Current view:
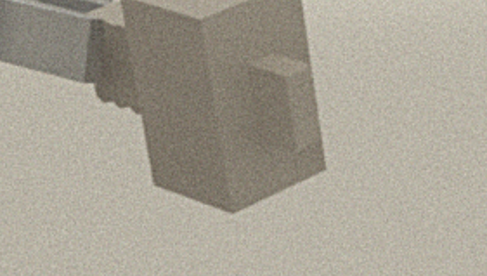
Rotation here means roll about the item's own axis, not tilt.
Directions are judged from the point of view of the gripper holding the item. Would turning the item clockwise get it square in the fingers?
no
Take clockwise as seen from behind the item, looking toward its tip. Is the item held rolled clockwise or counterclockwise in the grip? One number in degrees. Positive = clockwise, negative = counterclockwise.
20
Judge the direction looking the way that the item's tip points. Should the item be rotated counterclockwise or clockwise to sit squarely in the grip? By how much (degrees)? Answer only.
20° counterclockwise
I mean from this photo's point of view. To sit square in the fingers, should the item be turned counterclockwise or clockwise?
clockwise
